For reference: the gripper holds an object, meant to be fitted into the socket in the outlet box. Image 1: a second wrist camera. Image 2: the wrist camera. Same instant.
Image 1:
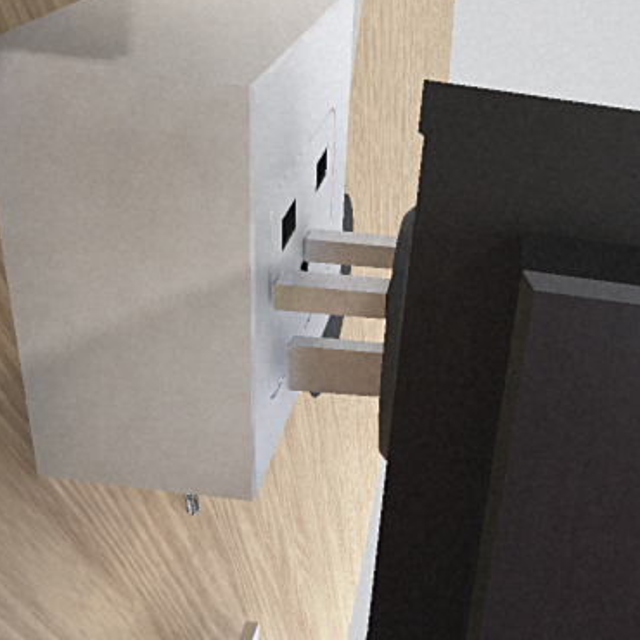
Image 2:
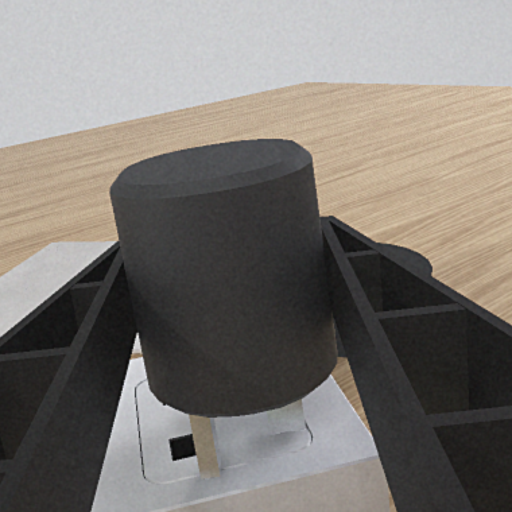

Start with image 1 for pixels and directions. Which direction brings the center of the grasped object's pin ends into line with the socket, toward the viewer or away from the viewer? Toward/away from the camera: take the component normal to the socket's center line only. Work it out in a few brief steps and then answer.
Image 1: tip at (289, 320), socket at (305, 244)
Image 2: tip at (254, 432), socket at (215, 410)
Let g be the gap along the axis, d the offset away from image 1's camera, and s the offset downward in image 1
s ≈ 12.9 mm
In image 1 it looks -0.6 mm out along the axis: 0.98 g + 0.2 d - 0.01 s = -0.6
In image 2 it looks 7.9 mm across the axis (right is positive): 0.46 d + 0.89 s = 7.9
Solving: g = 1.1 mm, d = -7.8 mm
Answer: Away

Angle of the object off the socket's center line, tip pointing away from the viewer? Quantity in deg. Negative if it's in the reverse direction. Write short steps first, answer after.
Tip at (289, 320)
10 mm back along its center line: (351, 325)
If it were straight, that would be at (351, 328)
The difference has a component of 0.2 px away from the viewer
At about 0.89 px/mm, that's 0.2 / 0.89 = 0.2 mm
Its tail end leans asin(0.2 / 10) = 1° that way, so its tip points toward the viewer
Answer: -1

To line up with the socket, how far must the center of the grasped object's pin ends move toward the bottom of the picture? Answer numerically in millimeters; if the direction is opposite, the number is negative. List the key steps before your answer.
Tip at (289, 320), socket at (305, 244)
Gap along the axis ≈ 1.0 mm
Pushed straight in, it lands at (283, 319)
Its miss has a component of 77.1 px toward the bottom of the picture
Scale that way ≈ 6.0 px/mm
Offset = 77.1 / 6.0 = 12.8 mm
Answer: -12.8

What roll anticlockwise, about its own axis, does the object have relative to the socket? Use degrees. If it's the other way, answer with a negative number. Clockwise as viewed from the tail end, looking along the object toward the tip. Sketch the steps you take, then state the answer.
Across its tip, its midline runs from (287, 384) to (292, 253)
Matched to the socket, that would run from (290, 377) to (289, 258)
So it's rolled about 11° clockwise
Answer: -11

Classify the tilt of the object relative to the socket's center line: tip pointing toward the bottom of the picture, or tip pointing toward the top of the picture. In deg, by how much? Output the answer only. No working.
Down, 2°

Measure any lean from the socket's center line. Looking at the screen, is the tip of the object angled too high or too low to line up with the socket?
Too low
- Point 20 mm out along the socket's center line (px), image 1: (420, 259)
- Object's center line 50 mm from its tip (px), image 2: (219, 221)
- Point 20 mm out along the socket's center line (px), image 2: (204, 336)
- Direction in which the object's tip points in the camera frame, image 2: [0.15, 0.96, 0.22]
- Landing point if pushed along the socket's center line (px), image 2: (255, 436)
